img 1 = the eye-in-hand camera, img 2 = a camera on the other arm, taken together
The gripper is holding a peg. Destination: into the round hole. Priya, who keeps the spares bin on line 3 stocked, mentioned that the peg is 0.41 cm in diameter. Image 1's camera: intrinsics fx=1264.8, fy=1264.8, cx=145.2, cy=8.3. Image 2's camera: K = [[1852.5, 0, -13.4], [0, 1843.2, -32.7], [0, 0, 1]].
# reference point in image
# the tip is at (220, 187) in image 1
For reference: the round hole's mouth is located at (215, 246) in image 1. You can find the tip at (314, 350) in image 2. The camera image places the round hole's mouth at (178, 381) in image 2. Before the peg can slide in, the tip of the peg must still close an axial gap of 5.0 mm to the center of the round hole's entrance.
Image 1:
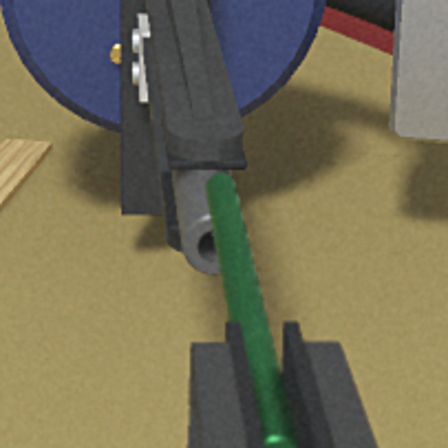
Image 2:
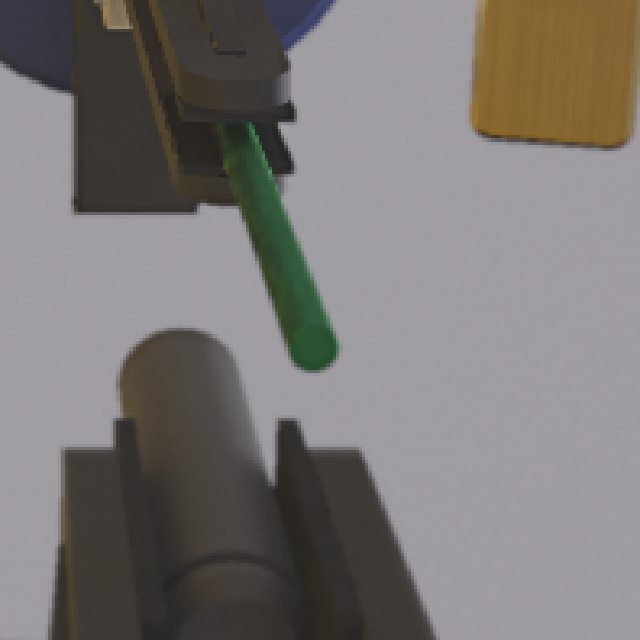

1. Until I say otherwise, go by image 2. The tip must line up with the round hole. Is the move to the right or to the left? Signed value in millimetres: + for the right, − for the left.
-10.4

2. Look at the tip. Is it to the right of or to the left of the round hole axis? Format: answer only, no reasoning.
Right

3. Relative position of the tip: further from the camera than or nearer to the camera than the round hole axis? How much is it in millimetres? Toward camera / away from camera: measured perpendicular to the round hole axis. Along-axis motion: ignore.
Further, 3.1 mm

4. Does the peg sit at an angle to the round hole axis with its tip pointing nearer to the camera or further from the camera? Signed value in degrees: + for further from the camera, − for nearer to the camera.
-1

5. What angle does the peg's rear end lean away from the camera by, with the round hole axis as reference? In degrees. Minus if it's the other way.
1
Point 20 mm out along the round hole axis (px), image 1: (230, 318)
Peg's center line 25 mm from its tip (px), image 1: (239, 275)
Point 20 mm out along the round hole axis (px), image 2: (154, 267)
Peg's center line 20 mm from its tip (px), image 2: (275, 246)
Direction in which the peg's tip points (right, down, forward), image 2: [0.00, 0.26, -0.97]
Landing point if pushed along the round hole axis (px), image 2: (325, 381)
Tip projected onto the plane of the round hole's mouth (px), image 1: (217, 172)
